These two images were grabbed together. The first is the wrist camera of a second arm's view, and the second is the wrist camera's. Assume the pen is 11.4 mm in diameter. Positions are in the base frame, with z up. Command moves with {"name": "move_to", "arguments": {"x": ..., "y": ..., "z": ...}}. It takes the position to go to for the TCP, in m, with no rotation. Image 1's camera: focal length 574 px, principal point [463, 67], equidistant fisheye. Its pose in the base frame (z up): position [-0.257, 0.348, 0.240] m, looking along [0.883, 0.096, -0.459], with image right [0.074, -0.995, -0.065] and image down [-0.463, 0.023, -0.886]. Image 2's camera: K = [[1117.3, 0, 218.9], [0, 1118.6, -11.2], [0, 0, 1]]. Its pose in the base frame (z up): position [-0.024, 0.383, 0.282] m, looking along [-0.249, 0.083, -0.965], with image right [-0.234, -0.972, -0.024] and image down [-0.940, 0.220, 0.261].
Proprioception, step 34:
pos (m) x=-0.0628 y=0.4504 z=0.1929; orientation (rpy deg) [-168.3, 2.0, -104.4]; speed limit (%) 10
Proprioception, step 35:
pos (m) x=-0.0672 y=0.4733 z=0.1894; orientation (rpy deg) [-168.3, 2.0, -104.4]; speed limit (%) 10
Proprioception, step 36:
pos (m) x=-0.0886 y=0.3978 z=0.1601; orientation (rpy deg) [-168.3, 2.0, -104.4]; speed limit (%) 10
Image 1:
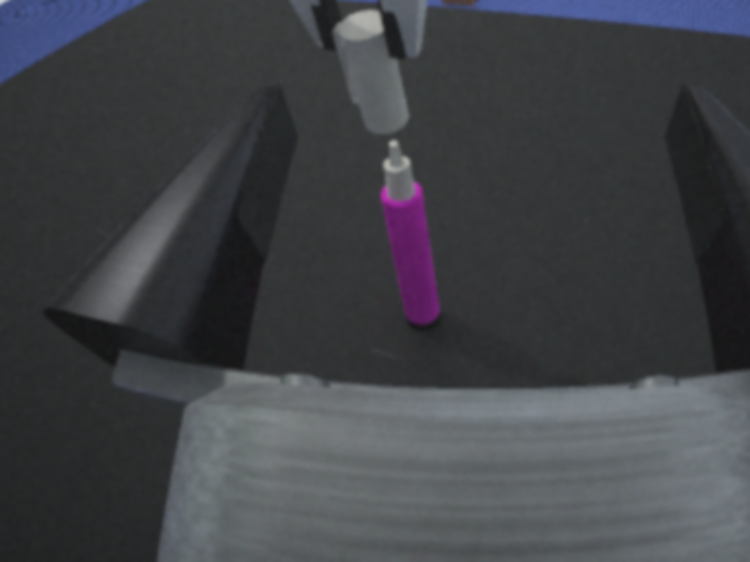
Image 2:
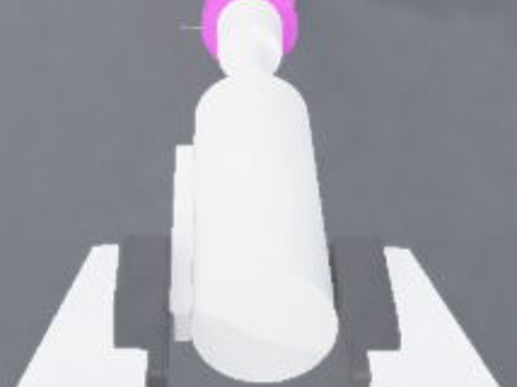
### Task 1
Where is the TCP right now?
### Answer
x=-0.0886 y=0.3978 z=0.1601
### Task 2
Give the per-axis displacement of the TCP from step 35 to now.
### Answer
x=-0.0214 y=-0.0755 z=-0.0293
